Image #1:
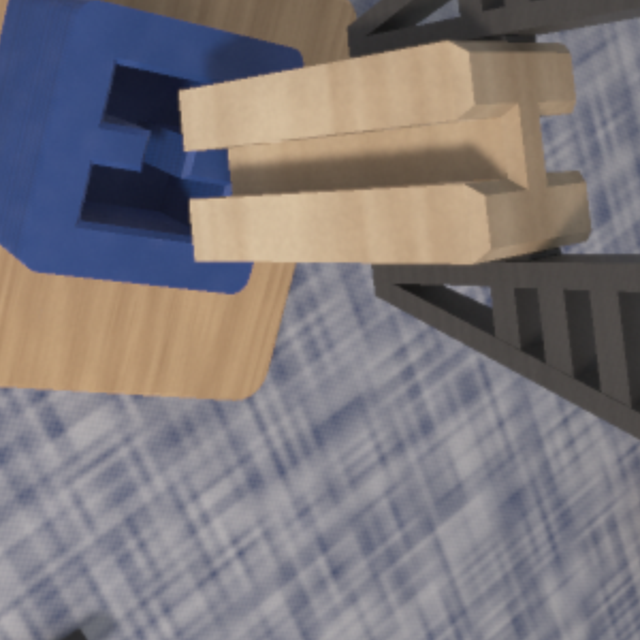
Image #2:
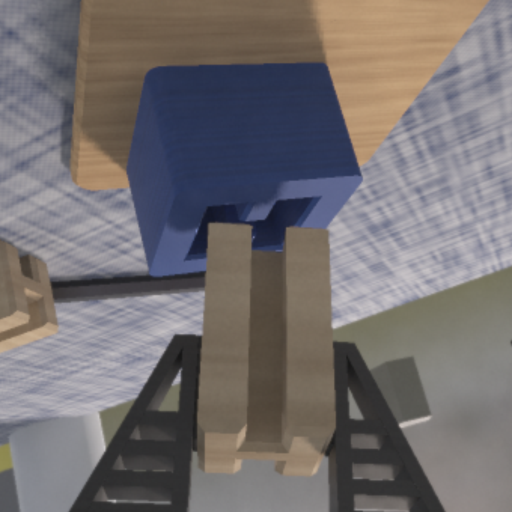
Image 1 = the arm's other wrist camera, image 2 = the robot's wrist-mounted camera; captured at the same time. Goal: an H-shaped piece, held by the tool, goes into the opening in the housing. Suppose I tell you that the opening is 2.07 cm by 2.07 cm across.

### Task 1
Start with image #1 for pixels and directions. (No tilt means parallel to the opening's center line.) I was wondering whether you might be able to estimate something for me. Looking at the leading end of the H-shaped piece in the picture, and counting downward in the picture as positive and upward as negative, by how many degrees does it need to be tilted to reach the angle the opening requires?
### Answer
-19°

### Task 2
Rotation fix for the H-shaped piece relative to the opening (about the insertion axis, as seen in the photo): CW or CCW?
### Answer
CW

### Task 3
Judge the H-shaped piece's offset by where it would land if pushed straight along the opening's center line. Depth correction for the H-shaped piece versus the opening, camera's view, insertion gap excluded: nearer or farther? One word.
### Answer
nearer

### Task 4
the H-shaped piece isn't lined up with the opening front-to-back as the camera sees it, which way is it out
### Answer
back, away from the camera

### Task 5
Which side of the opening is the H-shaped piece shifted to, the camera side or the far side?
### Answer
The far side, 5.3 mm.

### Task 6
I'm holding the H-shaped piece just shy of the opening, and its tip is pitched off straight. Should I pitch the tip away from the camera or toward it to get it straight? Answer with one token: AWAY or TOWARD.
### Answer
AWAY

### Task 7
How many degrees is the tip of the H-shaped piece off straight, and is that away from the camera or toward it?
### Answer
6°, toward the camera

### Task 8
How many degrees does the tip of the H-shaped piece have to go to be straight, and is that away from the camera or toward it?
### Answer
6°, away from the camera
